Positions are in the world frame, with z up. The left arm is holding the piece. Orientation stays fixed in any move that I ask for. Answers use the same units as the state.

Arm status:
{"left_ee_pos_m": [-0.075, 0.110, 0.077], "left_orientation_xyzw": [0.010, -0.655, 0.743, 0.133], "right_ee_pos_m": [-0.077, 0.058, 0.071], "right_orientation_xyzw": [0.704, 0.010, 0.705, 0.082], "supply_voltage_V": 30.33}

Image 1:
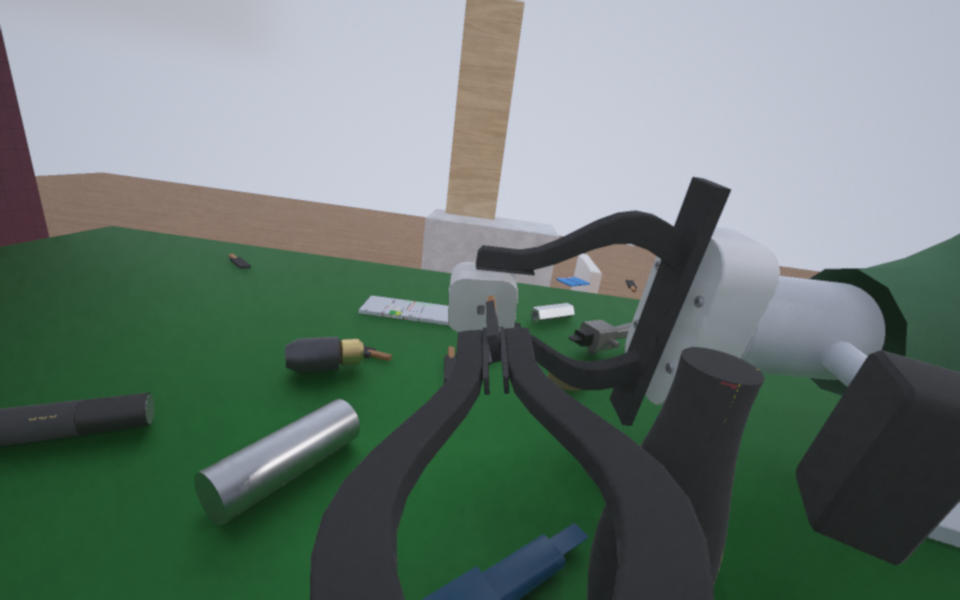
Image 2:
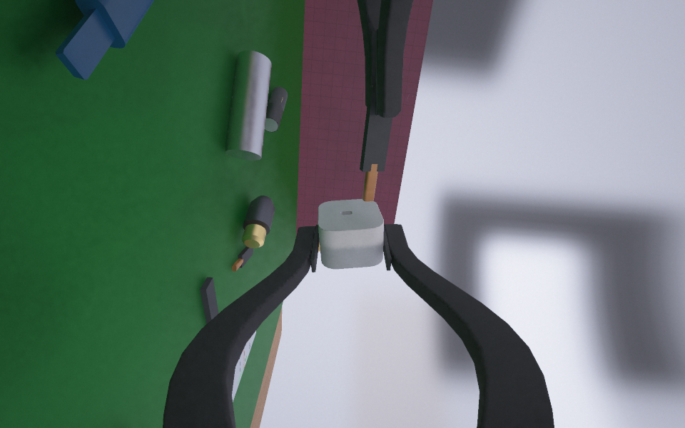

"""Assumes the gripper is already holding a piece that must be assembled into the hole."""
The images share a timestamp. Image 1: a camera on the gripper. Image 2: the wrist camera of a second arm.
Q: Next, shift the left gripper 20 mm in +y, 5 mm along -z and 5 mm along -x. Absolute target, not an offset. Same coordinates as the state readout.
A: [-0.080, 0.130, 0.072]
